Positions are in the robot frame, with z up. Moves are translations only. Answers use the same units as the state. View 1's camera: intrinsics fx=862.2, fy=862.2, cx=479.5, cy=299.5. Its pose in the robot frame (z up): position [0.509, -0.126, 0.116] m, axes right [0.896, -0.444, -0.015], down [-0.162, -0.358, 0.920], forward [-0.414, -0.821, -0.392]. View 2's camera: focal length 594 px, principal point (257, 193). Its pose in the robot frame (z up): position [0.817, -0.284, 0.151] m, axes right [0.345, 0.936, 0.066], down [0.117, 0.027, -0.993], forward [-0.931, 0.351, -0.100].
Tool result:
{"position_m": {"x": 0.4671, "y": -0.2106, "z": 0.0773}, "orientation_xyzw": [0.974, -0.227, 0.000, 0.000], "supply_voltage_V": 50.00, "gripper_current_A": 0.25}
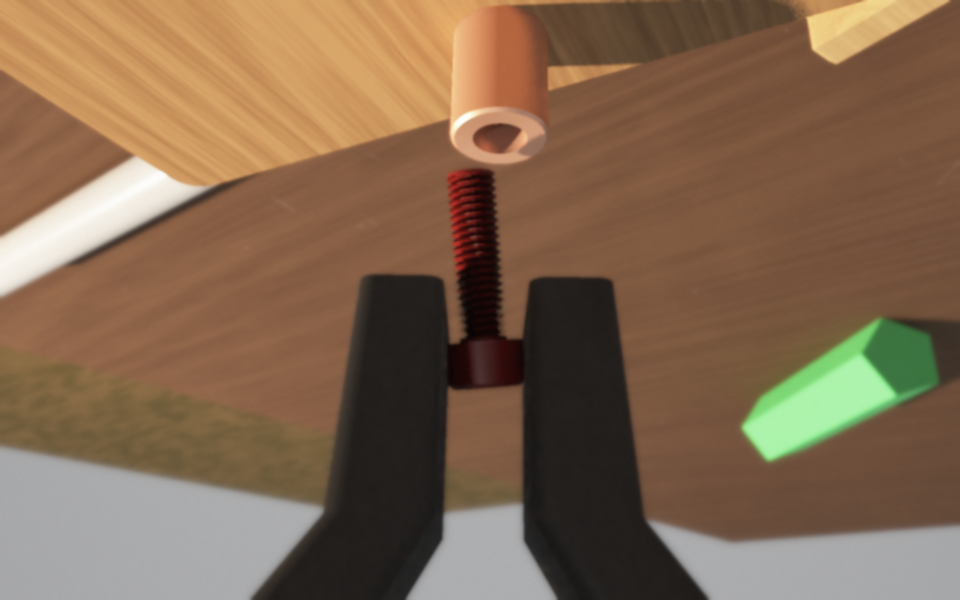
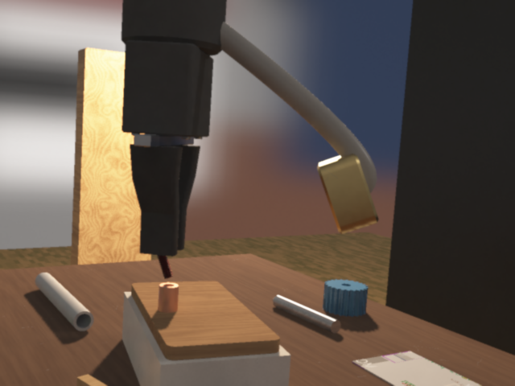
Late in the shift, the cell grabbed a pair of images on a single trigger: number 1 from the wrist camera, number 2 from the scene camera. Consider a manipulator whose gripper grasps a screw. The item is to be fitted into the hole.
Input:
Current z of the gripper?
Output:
0.0773
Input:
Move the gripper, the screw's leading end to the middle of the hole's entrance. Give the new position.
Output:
{"x": 0.4708, "y": -0.2109, "z": 0.0733}
